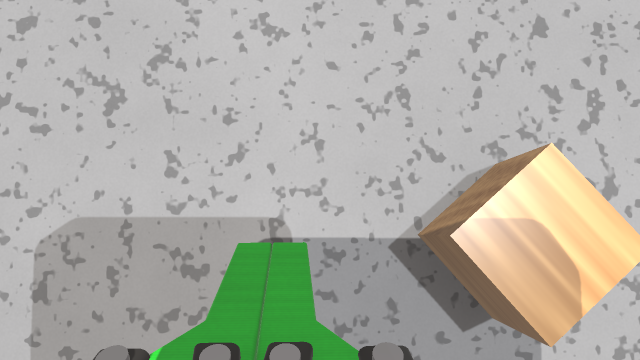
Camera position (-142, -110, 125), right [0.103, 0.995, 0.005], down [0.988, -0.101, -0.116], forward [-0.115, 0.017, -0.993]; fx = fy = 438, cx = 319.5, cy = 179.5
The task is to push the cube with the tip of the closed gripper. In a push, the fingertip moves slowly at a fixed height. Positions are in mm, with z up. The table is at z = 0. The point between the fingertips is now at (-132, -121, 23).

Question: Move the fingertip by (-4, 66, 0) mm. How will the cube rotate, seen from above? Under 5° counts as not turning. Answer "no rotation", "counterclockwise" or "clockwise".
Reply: clockwise

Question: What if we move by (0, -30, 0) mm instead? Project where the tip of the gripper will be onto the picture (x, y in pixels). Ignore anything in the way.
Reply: (143, 295)
